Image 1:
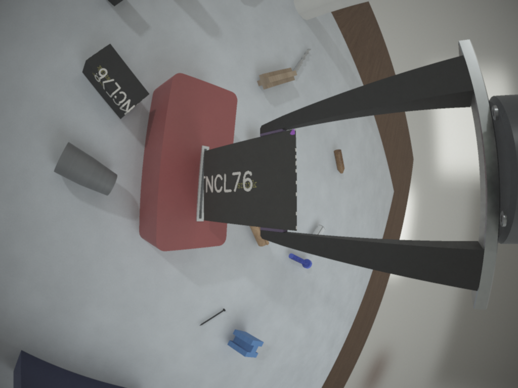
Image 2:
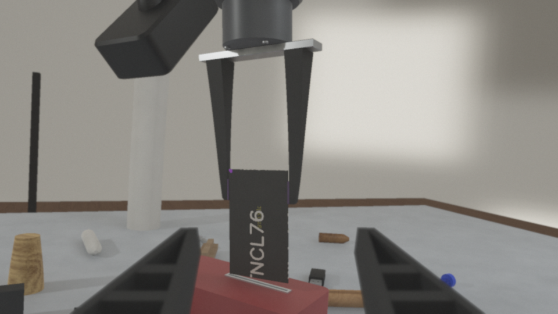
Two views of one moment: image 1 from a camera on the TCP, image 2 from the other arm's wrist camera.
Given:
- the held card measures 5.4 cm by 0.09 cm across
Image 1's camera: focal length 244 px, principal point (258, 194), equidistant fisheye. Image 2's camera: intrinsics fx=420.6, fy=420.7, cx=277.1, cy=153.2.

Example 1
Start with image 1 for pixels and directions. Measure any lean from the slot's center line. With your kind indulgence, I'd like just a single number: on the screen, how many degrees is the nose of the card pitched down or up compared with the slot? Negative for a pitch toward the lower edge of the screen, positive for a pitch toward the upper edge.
-4°

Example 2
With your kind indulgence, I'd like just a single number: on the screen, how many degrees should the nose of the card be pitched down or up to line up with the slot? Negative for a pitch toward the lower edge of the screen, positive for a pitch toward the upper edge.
+4°

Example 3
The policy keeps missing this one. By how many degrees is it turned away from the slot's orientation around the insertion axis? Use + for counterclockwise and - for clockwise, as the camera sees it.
2°

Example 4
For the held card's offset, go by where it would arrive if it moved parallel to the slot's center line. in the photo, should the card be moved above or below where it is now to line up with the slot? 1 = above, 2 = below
1
